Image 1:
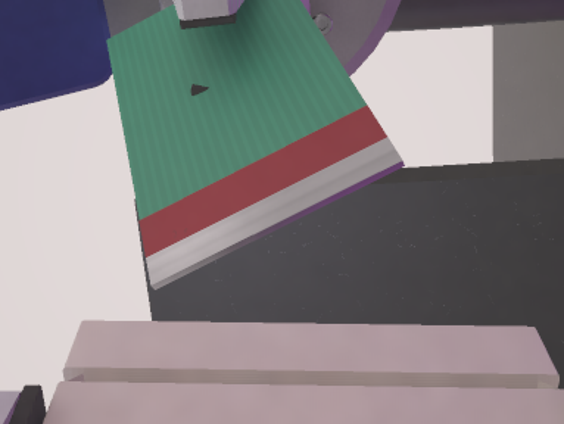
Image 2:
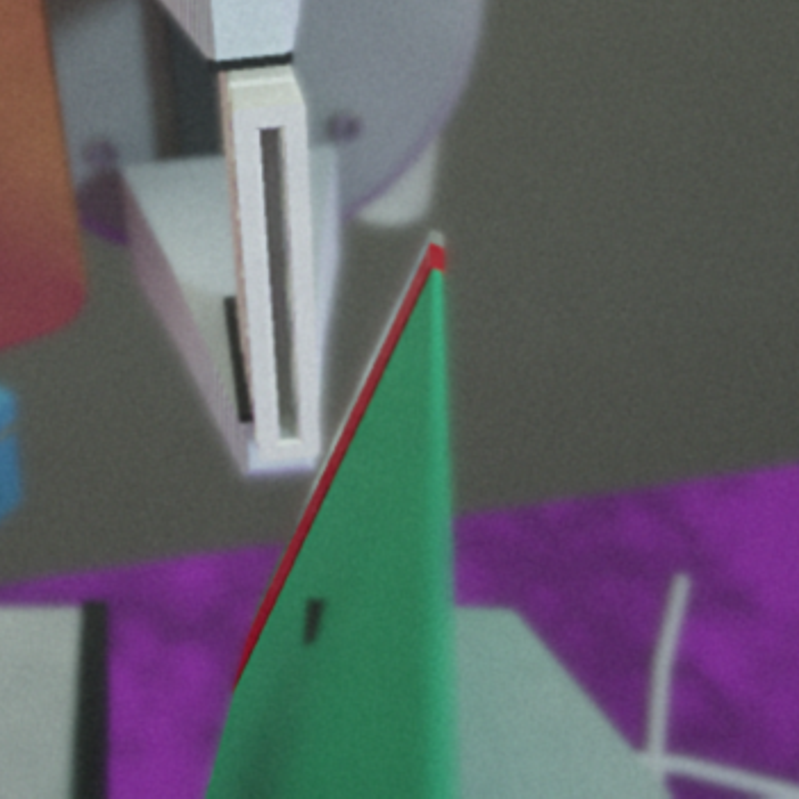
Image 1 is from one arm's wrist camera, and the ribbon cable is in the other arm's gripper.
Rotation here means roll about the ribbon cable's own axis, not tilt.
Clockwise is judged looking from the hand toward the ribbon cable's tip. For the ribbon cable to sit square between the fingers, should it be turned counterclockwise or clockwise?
Counterclockwise
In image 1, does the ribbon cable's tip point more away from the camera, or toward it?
Toward
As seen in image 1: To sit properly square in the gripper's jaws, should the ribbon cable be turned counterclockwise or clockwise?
Clockwise
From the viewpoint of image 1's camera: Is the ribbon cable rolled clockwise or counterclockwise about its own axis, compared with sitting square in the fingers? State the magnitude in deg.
20° counterclockwise
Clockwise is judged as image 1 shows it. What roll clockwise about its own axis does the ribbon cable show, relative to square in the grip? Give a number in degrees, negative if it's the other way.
-20
